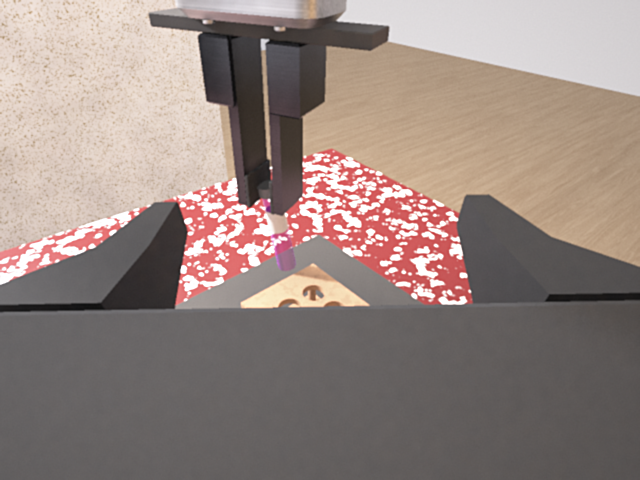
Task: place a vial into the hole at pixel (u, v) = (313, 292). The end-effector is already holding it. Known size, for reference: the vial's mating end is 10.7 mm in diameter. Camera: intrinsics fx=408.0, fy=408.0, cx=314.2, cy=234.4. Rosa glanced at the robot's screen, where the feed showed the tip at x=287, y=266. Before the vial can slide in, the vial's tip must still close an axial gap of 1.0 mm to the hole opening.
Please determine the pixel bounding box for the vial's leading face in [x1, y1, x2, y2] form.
[279, 261, 295, 271]
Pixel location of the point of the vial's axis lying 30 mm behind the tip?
x=277, y=223
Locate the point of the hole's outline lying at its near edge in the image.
x=314, y=300
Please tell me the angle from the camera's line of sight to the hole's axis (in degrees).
47 degrees
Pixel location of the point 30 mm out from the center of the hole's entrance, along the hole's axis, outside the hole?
x=314, y=250
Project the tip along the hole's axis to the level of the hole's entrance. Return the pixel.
x=287, y=267
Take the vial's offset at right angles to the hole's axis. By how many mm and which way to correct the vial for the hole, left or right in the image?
15.1 mm right
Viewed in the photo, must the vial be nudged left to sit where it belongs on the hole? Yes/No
No
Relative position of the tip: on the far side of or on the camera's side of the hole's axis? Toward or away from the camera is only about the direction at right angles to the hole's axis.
Far side
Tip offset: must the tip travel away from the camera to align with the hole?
No
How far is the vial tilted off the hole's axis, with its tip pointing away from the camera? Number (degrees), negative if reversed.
-5
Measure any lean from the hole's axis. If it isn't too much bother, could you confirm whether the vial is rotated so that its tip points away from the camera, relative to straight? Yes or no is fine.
No
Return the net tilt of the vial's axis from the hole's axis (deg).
10 degrees
